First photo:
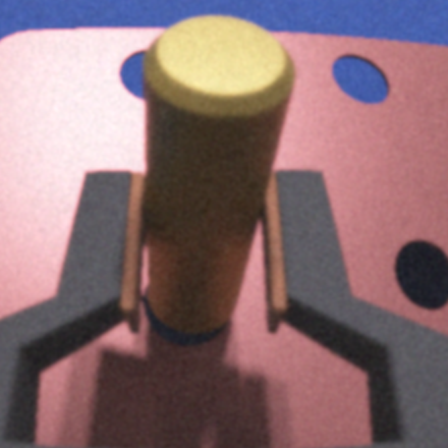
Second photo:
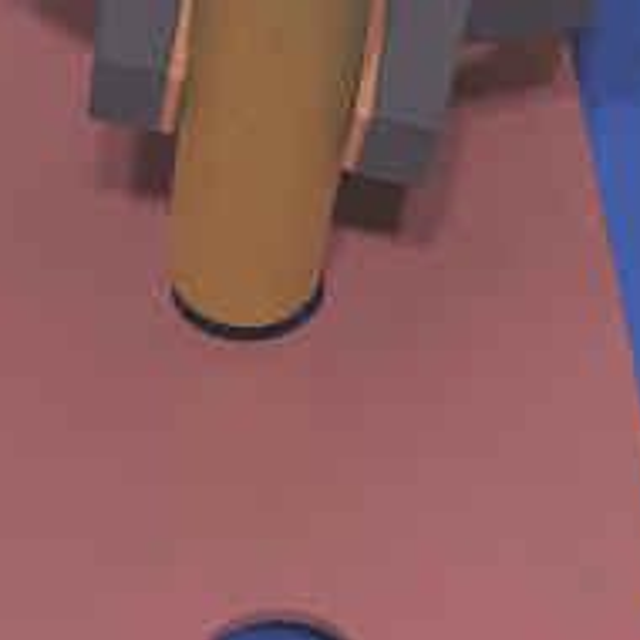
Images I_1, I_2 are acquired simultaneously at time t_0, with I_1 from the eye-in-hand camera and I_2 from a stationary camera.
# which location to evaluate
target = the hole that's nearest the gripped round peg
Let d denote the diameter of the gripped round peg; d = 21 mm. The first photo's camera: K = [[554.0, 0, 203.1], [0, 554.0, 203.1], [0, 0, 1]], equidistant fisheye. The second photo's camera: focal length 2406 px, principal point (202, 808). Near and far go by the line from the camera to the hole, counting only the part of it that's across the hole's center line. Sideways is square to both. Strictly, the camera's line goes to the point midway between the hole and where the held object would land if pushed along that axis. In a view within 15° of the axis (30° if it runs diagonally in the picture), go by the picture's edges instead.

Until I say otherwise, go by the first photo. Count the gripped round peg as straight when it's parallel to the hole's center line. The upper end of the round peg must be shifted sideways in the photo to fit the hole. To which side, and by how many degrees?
Right, 11°
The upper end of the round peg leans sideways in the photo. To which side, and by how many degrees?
Left, 11°
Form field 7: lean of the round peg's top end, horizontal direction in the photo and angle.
Left, 11°
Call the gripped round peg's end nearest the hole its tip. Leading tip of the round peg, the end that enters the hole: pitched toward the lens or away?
Toward the lens
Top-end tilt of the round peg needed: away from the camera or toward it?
The top end needs tilting 6° toward the camera.
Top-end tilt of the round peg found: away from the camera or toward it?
The top end is tilted 6° away from the camera.
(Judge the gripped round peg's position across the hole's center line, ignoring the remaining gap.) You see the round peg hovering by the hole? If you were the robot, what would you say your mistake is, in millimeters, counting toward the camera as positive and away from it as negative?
-1.1 mm
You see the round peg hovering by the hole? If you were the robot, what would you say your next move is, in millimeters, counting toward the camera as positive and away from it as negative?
+1.1 mm
